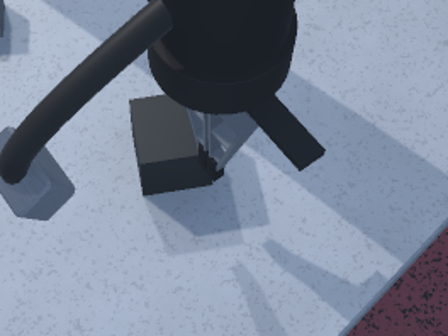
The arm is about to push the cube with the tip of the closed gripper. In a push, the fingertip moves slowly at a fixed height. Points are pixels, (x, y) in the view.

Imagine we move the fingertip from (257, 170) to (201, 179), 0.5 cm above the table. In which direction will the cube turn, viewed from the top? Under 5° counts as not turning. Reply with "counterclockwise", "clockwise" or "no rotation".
clockwise
